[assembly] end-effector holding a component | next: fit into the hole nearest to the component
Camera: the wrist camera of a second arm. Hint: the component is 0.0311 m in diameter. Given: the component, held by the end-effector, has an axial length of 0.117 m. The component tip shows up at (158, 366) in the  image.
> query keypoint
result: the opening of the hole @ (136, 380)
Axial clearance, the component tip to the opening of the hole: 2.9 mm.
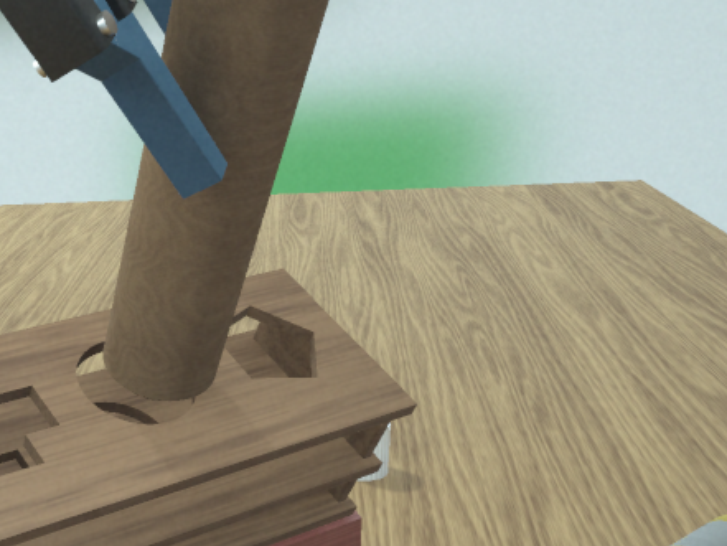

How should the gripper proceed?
Tilt the component's tail end 3.4 deg right, pivoting on its tip. Move the component 4 mm left and 5 mm toward the camera. Then slide it straight in.
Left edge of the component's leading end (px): (110, 354)
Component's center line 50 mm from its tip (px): (197, 210)
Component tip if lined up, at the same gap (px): (138, 372)
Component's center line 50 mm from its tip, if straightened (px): (209, 213)
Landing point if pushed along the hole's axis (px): (155, 374)
